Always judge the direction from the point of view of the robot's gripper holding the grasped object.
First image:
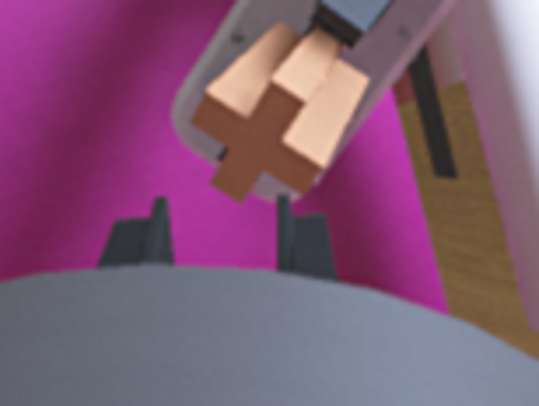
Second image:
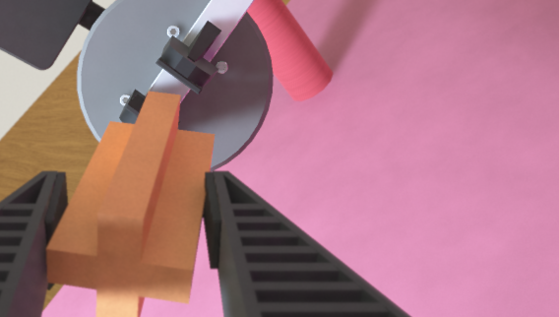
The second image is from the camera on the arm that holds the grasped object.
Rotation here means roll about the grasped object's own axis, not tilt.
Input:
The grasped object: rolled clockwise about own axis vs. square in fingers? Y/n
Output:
Yes
